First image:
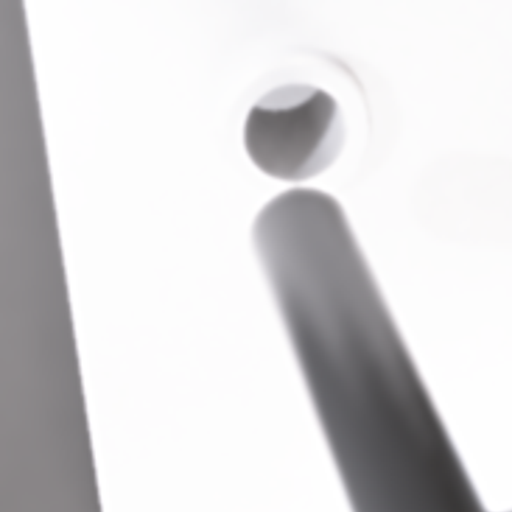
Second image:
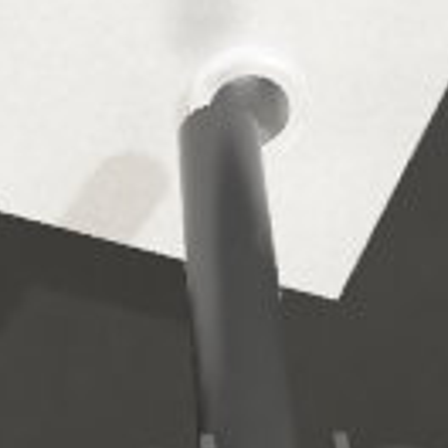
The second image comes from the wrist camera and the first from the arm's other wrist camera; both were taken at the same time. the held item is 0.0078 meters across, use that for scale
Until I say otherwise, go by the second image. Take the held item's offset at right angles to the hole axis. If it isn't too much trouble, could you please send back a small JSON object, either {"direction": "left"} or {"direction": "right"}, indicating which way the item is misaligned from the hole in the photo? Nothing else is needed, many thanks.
{"direction": "left"}

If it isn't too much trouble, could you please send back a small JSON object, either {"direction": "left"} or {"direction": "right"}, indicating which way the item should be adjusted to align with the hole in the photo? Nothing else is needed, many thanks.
{"direction": "right"}

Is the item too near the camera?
Yes

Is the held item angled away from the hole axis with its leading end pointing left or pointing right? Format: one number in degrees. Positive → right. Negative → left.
0.8

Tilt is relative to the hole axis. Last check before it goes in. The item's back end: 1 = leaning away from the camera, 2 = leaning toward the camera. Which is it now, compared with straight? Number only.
1

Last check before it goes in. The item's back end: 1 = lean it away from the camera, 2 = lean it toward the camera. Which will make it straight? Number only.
2
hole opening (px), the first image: (295, 133)
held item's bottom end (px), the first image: (300, 235)
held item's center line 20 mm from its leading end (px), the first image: (355, 367)
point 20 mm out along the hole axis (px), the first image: (325, 260)
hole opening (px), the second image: (249, 112)
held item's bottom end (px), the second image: (218, 138)
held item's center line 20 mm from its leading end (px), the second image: (232, 276)
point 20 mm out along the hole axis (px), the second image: (266, 225)
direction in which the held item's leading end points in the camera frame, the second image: [-0.01, -0.75, 0.66]
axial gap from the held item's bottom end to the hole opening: 8.4 mm
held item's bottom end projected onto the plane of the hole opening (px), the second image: (213, 94)
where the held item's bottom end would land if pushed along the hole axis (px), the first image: (288, 184)

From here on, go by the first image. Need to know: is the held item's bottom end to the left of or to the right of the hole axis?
left
